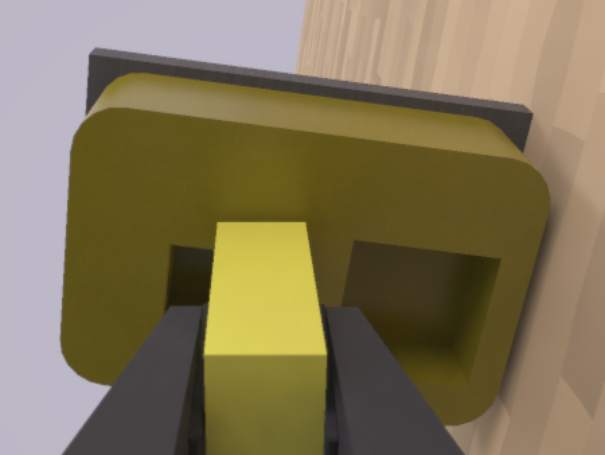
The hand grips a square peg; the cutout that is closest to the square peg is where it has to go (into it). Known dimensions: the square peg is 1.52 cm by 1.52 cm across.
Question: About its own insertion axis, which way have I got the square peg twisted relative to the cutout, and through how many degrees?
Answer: Counterclockwise, through 8 degrees.

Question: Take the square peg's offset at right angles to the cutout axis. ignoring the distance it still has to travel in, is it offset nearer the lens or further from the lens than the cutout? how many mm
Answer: nearer the lens, 7.0 mm

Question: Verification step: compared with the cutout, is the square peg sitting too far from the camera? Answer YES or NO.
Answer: NO

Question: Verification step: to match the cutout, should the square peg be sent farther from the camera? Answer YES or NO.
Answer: YES

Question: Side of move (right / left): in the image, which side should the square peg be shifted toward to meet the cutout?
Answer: Left
